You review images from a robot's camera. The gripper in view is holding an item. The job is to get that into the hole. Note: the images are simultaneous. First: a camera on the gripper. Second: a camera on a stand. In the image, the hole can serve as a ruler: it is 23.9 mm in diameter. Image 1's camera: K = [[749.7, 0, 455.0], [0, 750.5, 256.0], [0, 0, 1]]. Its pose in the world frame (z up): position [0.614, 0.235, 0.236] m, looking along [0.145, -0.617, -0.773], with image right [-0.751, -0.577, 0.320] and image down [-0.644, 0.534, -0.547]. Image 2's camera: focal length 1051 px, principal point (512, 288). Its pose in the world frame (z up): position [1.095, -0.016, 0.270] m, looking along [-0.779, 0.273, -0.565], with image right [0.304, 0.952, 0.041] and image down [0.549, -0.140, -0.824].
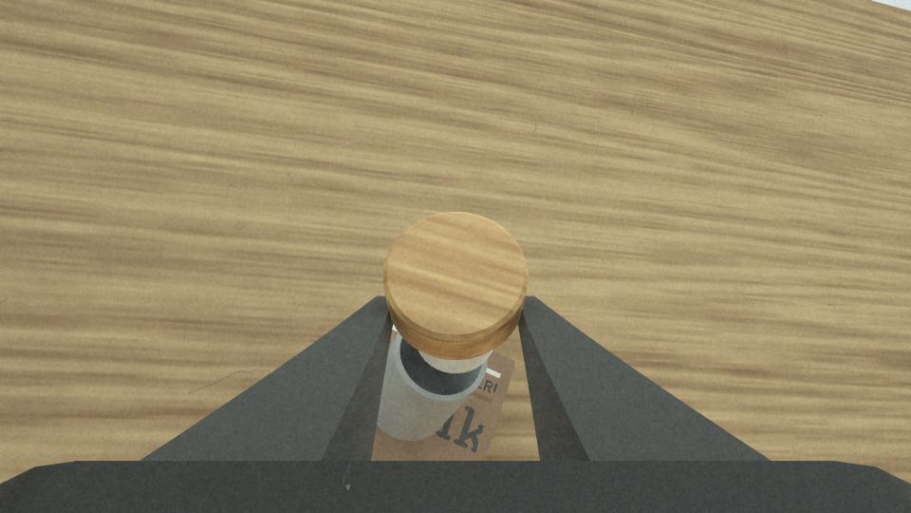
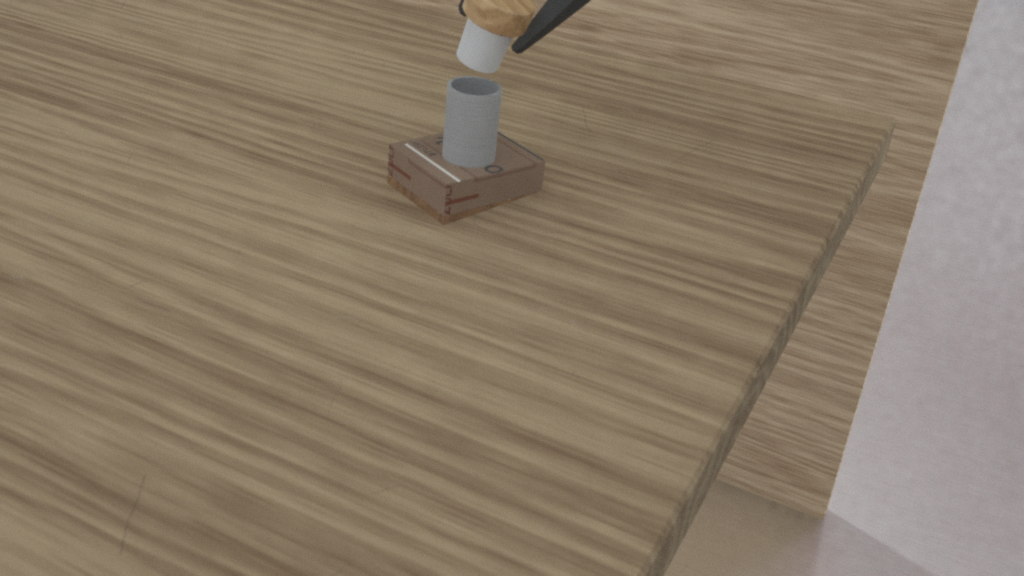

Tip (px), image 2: (477, 60)
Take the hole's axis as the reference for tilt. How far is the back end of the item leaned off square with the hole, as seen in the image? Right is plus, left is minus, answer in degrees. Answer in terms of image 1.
-17°
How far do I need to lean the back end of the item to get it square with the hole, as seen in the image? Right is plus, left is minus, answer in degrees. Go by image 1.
17°
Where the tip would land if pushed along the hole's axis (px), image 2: (474, 86)
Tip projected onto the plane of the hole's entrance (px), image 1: (441, 354)
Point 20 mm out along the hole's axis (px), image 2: (478, 47)
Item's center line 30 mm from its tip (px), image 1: (455, 284)
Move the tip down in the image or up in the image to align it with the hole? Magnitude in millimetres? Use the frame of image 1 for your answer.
0.0 mm
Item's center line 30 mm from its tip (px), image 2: (499, 6)
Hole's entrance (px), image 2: (474, 86)
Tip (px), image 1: (455, 335)
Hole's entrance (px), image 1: (441, 354)
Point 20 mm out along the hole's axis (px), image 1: (463, 324)
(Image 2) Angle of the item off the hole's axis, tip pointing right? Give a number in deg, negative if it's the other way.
-16
